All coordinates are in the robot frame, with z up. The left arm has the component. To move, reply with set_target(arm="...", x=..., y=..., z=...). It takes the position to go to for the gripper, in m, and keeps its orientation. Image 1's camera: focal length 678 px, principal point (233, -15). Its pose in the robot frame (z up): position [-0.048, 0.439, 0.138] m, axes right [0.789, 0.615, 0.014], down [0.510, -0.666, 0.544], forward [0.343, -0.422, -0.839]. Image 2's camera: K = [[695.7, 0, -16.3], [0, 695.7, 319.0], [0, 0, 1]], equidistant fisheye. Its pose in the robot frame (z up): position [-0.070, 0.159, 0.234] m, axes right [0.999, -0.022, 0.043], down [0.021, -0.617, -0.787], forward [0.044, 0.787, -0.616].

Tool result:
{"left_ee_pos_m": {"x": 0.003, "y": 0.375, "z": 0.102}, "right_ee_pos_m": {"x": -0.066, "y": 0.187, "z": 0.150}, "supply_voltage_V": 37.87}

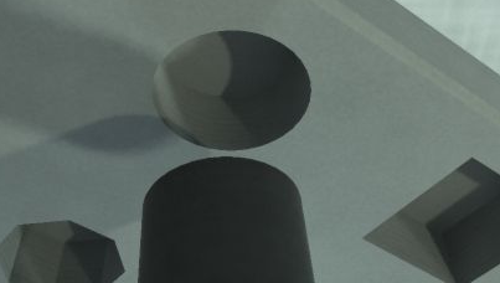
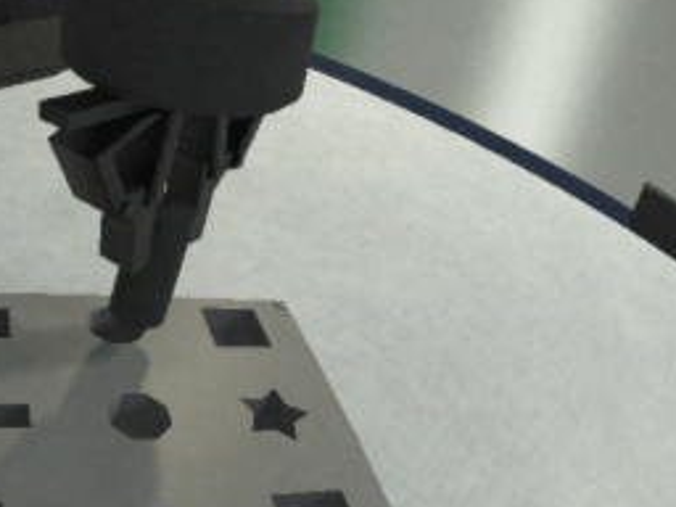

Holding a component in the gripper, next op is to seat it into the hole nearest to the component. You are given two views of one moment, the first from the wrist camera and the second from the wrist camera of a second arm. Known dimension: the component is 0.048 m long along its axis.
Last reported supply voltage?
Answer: 37.87 V
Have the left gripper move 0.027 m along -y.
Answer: set_target(arm="left", x=0.003, y=0.348, z=0.102)
